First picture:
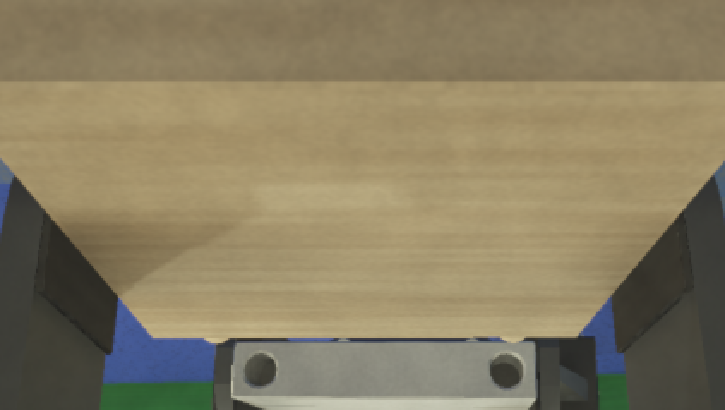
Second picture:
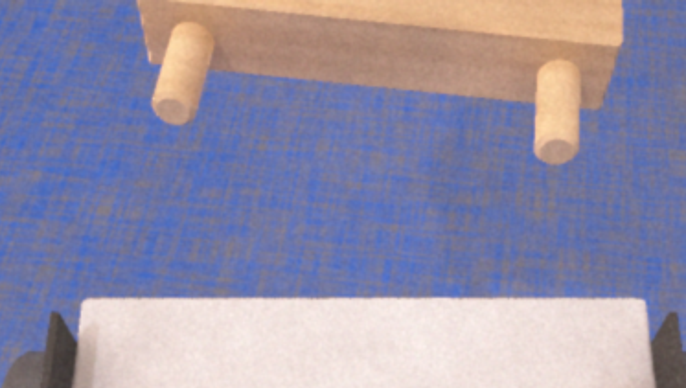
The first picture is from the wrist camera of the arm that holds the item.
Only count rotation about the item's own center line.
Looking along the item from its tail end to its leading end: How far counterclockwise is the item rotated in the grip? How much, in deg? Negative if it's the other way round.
0
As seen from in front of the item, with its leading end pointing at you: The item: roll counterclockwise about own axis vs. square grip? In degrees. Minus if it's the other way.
0
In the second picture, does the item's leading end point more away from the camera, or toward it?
toward
